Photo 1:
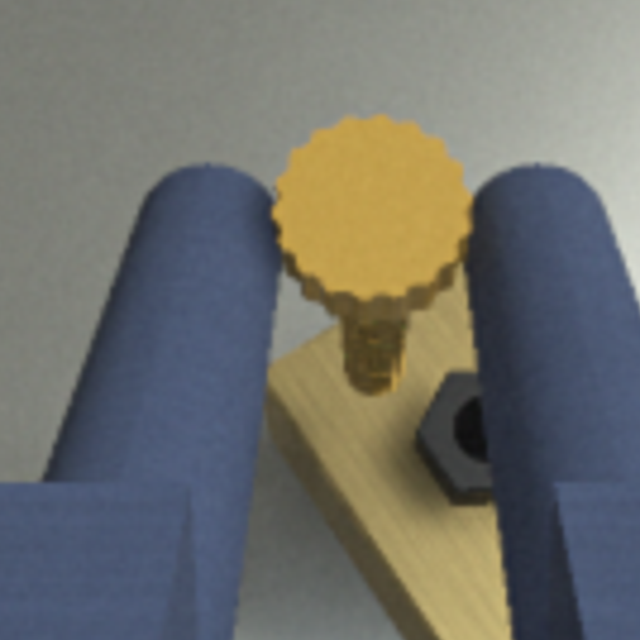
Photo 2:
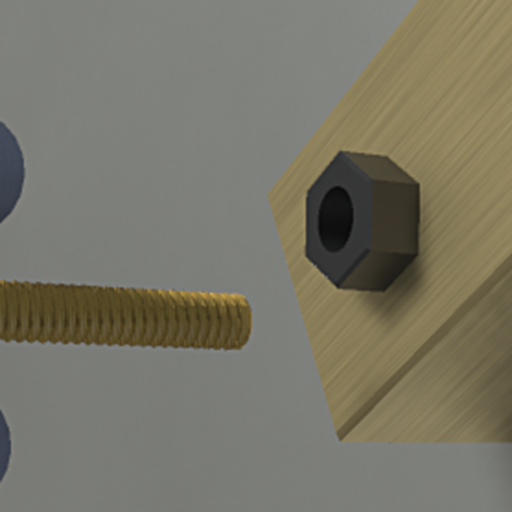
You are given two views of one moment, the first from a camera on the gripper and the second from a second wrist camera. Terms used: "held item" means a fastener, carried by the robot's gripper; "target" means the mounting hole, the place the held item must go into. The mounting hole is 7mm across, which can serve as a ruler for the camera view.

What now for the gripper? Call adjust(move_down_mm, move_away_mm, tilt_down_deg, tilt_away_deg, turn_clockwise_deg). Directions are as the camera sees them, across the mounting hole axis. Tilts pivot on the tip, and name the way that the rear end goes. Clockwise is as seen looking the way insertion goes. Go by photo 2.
adjust(-11.3, -3.3, 0, 0, 0)
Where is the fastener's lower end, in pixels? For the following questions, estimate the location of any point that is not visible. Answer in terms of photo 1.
[374, 367]
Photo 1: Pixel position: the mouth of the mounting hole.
[487, 428]
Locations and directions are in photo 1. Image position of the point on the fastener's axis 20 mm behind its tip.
[373, 299]
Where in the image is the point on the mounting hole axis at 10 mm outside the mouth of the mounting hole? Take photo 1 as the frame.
[494, 401]
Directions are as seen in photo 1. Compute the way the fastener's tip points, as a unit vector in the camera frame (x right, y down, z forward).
[0.01, 0.34, 0.94]
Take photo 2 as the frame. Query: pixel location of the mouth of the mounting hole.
[335, 219]
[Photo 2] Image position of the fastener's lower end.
[239, 322]
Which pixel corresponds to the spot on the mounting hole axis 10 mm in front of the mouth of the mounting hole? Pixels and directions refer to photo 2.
[250, 211]
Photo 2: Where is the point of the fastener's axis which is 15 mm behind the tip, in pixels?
[104, 315]
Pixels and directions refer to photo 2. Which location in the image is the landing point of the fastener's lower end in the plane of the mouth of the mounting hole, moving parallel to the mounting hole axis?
[311, 326]
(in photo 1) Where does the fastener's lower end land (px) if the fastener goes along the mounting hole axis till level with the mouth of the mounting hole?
[374, 392]
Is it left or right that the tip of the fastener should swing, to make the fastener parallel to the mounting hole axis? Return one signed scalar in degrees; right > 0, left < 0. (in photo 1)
-0.1
